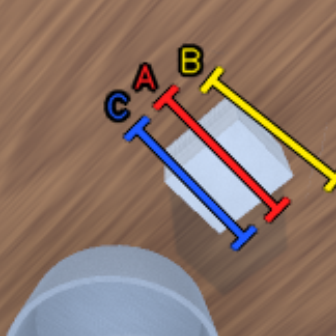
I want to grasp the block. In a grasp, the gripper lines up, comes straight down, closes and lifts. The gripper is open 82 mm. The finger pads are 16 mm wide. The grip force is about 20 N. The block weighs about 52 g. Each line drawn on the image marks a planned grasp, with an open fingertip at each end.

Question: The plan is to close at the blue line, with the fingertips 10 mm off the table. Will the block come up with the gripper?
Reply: Yes
